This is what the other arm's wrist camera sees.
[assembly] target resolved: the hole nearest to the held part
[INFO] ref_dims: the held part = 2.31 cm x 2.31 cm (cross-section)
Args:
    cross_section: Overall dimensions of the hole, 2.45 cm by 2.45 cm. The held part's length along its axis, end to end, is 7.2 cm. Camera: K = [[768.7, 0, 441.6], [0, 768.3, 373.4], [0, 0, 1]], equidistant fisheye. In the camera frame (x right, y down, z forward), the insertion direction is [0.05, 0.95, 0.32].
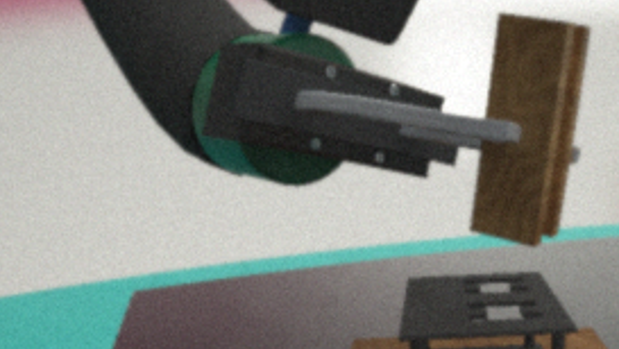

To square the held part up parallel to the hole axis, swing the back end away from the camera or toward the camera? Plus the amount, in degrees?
away, 6.6°
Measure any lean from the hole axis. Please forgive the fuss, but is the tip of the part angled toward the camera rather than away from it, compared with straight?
No
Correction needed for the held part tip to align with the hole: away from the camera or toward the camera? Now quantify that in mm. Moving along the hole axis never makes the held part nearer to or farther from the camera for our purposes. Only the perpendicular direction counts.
Hard to tell from this view: probably between 8.0 mm toward and 5.0 mm away. A closer look or another angle would help.
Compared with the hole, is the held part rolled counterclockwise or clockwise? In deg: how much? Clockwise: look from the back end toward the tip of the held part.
clockwise, 28.4°
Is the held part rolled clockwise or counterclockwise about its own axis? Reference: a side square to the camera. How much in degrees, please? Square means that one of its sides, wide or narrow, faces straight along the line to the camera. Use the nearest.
clockwise, 20.7°
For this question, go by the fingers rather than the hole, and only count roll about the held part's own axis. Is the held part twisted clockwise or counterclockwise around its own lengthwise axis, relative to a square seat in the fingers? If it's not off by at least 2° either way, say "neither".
counterclockwise
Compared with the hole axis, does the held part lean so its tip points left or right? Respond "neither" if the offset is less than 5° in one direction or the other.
left
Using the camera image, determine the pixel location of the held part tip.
(514, 232)
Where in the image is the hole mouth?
(503, 310)
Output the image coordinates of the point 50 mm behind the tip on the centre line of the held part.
(536, 86)
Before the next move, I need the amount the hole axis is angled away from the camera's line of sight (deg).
75.8°
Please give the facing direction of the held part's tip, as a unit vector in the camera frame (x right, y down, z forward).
[-0.11, 0.89, 0.44]
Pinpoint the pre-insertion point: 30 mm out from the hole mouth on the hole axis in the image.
(501, 224)
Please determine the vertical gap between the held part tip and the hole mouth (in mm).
27.0 mm
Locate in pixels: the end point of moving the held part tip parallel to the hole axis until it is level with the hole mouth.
(516, 309)
